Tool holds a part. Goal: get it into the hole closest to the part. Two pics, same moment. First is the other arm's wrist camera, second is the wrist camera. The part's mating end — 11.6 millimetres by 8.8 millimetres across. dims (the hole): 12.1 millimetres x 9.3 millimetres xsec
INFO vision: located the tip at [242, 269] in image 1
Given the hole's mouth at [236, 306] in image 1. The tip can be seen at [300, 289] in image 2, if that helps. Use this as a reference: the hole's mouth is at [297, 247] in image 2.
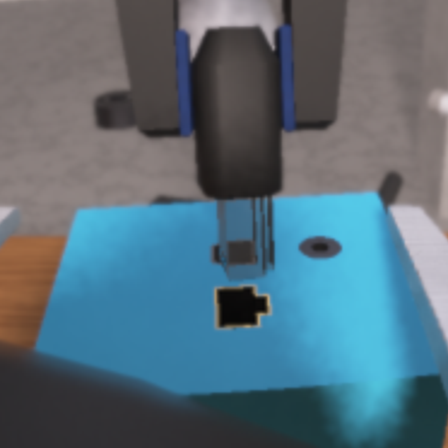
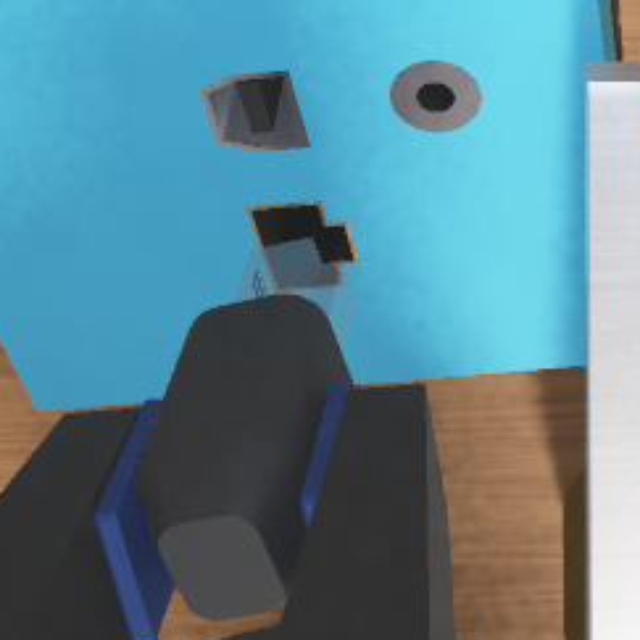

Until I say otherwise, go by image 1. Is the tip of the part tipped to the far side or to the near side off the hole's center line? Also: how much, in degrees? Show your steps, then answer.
If it were straight, the part would be seen about 57° from end-on
It's seen about 71° from end-on
Its back end leans 71 - 57 = 14° to the far side, so its tip points to the near side
Final answer: Near side, 14 degrees
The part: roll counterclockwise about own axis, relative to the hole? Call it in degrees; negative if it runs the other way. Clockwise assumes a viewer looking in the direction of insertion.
8
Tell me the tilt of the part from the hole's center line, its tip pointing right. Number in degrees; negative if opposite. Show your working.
Tip at [242, 269]
30 mm back along its center line: [235, 102]
If it were straight, that would be at [234, 112]
The difference has a component of 1.4 px right
At about 6.03 px/mm, that's 1.4 / 6.03 = 0.2 mm
Its back end leans asin(0.2 / 30) = 0° that way
Final answer: 0
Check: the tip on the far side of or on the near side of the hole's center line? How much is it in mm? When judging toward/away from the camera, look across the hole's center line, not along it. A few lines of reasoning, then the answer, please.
Image 1: tip at [242, 269], hole at [236, 306]
Image 2: tip at [300, 289], hole at [297, 247]
Let g be the gap along the axis, d the offset away from image 1's camera, and s the offset to the right in image 1
s ≈ 1.4 mm
In image 1 it looks 6.6 mm out along the axis: 0.81 g + 0.59 d = 6.6
In image 2 it looks 4.2 mm out along the axis: 0.71 g - 0.67 d - 0.22 s = 4.2
Solving: g = 7.4 mm, d = 1.1 mm
Final answer: Far side, 1.1 mm
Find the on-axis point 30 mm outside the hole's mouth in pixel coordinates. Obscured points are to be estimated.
[228, 157]
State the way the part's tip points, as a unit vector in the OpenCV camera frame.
[0.02, 0.97, 0.25]
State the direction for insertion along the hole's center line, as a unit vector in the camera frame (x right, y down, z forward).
[0.01, 0.88, 0.47]
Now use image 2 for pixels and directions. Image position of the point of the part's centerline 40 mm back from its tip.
[228, 545]
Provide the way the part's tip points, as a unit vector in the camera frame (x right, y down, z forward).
[-0.03, -0.51, 0.86]
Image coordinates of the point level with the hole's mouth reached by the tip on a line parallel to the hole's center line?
[307, 239]
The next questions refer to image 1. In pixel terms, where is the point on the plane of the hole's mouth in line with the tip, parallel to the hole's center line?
[243, 302]
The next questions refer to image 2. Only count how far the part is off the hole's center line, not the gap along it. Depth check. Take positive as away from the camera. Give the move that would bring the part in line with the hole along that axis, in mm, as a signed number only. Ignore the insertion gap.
+1.4
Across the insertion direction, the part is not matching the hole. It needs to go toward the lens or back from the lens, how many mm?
Back from the lens, 1.4 mm.
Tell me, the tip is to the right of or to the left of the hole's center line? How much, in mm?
Right, 1.0 mm
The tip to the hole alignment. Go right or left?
Left
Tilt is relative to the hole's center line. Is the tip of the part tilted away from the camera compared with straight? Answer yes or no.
yes
